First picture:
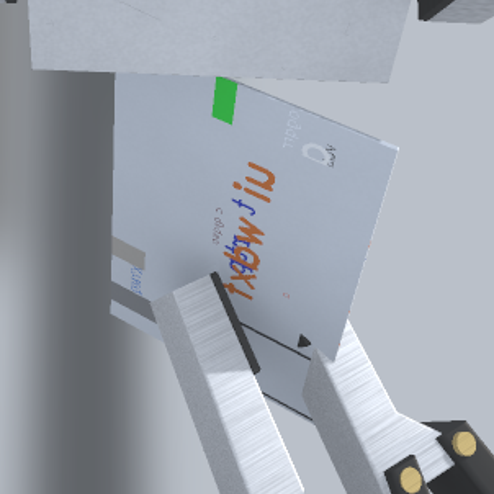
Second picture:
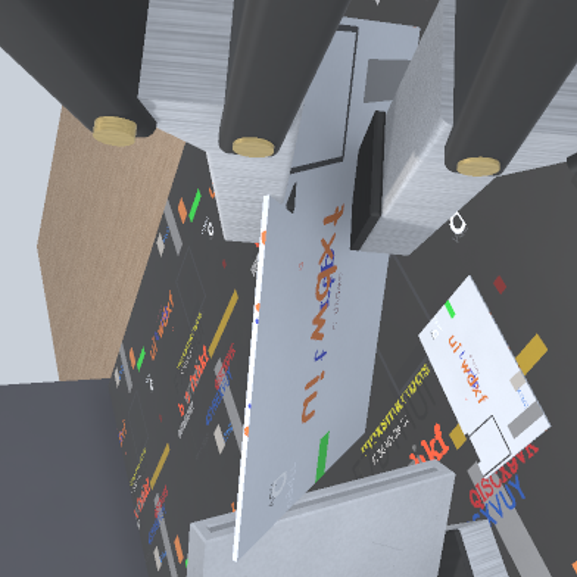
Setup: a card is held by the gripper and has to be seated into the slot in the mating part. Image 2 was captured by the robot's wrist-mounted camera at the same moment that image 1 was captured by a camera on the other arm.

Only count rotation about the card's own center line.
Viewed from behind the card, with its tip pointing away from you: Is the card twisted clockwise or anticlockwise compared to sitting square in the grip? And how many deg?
30 degrees clockwise
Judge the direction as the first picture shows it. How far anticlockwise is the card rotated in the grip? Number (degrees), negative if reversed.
30
